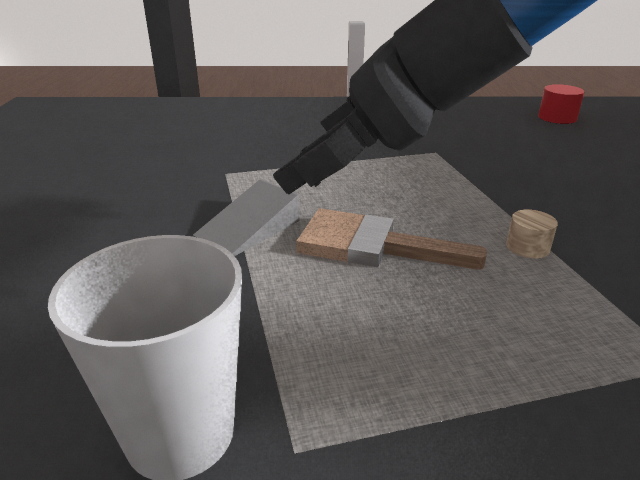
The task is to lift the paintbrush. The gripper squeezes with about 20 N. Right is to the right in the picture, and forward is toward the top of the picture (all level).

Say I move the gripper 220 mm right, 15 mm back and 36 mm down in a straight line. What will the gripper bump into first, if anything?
Nothing
